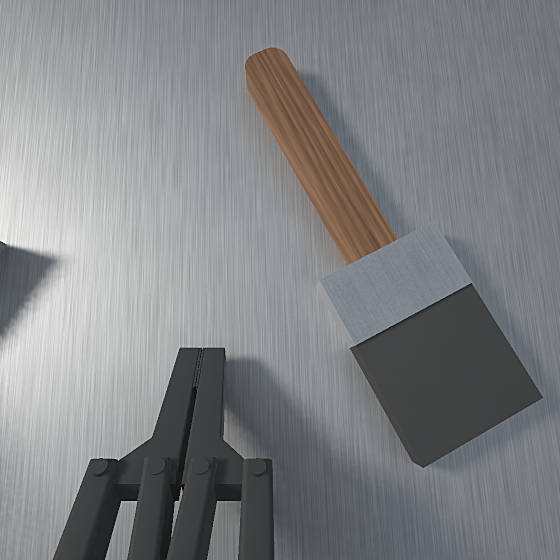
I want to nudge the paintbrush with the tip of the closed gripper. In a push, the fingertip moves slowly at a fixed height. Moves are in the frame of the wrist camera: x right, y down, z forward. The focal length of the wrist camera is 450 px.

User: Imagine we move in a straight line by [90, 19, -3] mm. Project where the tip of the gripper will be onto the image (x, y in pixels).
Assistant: [459, 413]

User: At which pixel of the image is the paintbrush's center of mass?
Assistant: [380, 265]

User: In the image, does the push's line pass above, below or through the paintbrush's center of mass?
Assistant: Below it

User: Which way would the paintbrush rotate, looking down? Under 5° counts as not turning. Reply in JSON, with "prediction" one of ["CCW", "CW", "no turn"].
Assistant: {"prediction": "CCW"}

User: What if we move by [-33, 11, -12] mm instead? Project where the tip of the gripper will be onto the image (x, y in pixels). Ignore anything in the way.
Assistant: [97, 397]

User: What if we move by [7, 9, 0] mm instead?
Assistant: [223, 382]
